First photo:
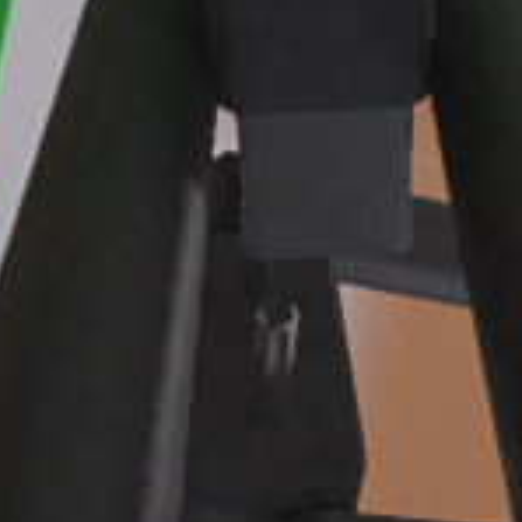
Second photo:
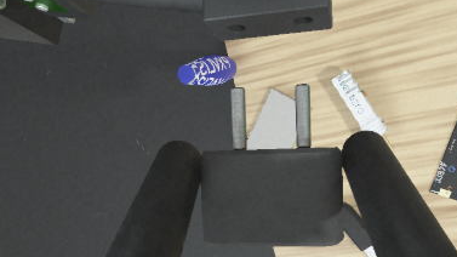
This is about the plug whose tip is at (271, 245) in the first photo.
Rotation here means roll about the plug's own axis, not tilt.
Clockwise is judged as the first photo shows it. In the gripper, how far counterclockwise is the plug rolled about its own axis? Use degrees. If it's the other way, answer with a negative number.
-6
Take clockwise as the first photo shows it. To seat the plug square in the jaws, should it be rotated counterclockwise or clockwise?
Counterclockwise
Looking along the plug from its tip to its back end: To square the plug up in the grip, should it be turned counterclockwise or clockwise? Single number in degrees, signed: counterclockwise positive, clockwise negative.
6
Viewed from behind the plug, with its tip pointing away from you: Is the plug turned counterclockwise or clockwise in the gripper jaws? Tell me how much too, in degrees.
Counterclockwise, 6°
